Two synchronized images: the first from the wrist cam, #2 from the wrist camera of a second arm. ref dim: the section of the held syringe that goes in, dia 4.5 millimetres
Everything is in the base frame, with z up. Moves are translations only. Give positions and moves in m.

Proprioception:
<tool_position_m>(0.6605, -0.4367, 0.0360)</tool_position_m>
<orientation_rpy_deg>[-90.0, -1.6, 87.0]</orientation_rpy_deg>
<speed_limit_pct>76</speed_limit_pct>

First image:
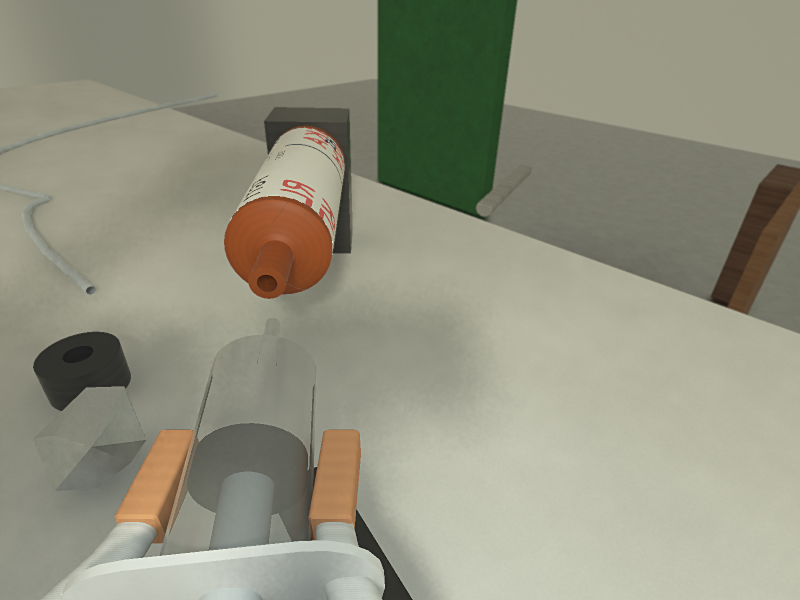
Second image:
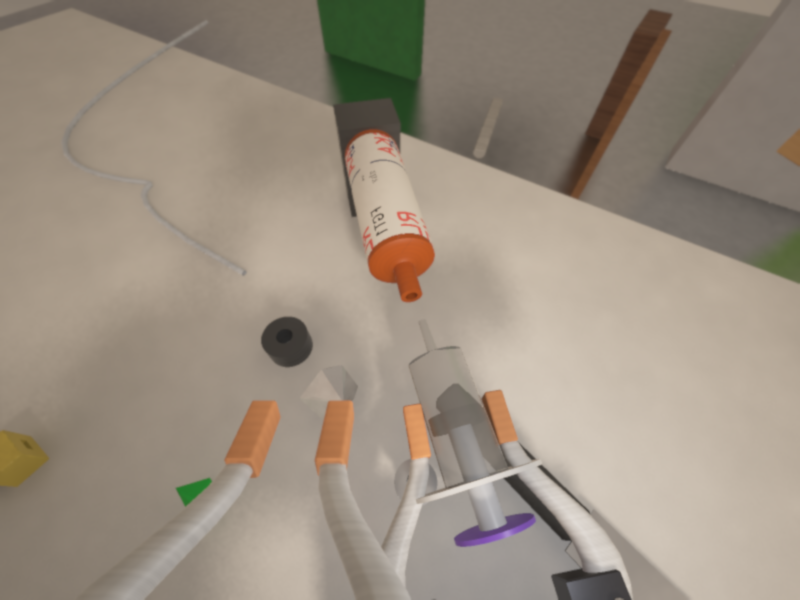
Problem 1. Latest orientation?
[-90.0, -1.6, 87.0]
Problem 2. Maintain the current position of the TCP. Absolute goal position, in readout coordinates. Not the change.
(0.6605, -0.4367, 0.0360)
